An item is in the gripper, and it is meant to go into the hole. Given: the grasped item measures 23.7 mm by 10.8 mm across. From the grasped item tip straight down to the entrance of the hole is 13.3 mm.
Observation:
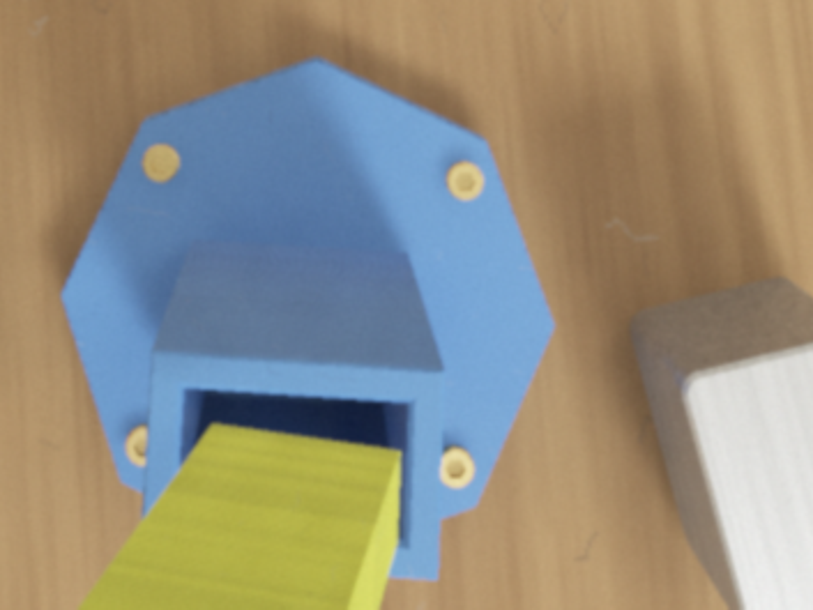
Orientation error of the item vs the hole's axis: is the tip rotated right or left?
right
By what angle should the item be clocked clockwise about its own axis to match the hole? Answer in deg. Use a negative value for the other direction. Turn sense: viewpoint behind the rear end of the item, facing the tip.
0
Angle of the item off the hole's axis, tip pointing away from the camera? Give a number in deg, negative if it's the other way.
0
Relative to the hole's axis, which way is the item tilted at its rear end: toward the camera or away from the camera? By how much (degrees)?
0 degrees
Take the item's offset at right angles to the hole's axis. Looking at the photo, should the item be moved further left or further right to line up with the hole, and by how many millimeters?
Further left, 1 mm
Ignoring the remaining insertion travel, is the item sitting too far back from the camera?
No.
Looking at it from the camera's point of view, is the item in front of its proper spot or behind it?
front
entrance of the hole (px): (292,465)
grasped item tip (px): (303,481)
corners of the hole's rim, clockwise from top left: (182,389), (409,404), (404,542), (175,526)
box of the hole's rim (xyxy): [175, 389, 409, 542]
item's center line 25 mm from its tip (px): (255,578)
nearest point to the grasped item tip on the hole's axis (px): (291,508)
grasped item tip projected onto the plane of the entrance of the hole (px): (303,440)
